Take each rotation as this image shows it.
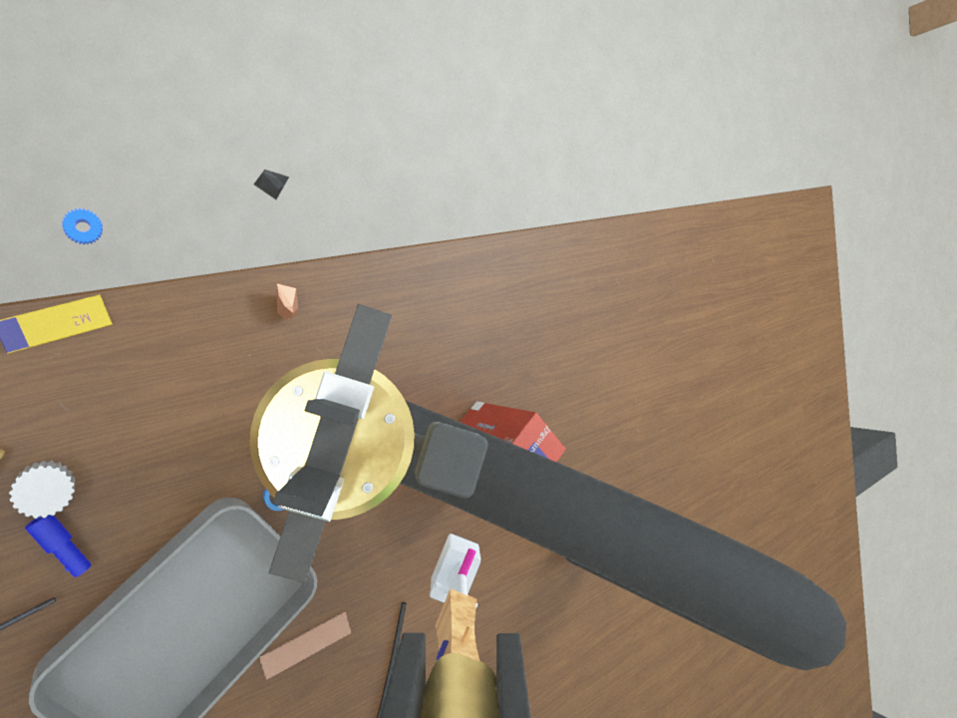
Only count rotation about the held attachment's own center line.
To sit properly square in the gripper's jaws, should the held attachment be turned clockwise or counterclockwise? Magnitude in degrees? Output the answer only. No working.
Counterclockwise, 22°
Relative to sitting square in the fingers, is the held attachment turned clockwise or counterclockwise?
Clockwise
